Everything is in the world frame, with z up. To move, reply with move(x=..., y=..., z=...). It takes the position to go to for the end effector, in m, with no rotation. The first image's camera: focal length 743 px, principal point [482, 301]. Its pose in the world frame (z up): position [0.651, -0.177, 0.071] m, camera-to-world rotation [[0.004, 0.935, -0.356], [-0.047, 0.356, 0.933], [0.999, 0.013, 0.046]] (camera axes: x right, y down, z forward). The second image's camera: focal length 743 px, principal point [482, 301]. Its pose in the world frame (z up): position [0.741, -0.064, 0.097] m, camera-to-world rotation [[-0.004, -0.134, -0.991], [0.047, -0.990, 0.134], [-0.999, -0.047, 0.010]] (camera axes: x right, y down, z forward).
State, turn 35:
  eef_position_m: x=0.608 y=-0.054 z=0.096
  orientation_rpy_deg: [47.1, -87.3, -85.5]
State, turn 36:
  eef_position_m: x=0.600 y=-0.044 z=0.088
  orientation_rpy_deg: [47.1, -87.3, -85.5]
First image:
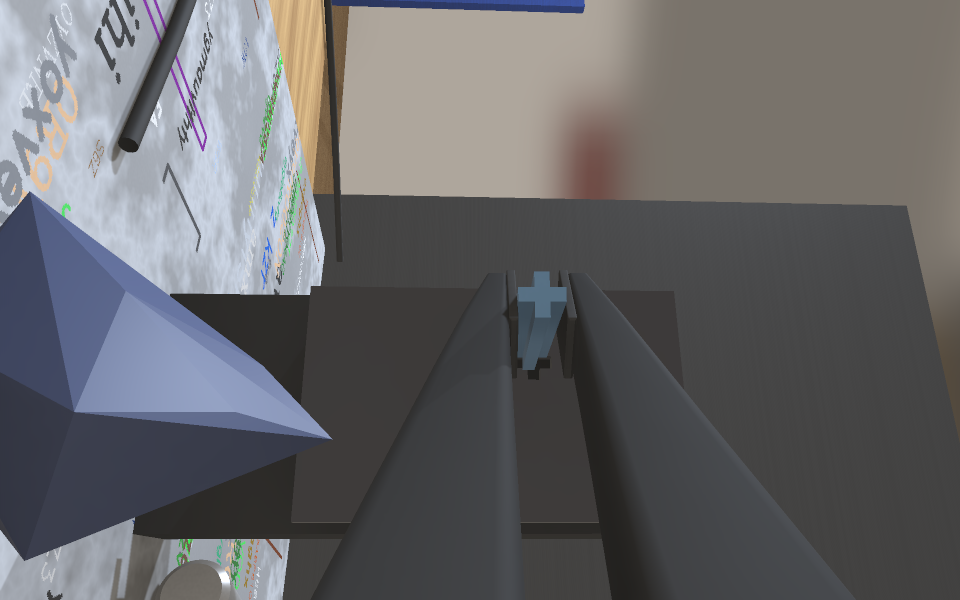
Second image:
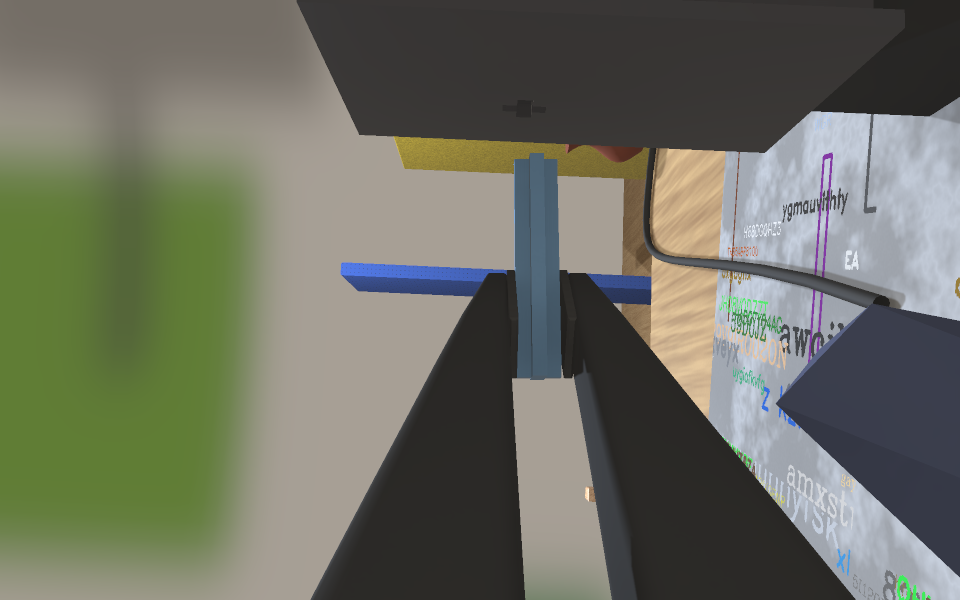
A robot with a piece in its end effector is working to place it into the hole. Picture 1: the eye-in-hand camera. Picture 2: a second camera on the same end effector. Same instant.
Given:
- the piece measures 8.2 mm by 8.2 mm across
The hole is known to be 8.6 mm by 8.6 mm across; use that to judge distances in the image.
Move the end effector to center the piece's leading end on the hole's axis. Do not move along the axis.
move(x=0.599, y=-0.044, z=0.091)
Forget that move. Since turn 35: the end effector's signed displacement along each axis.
x=-0.008 y=0.010 z=-0.008
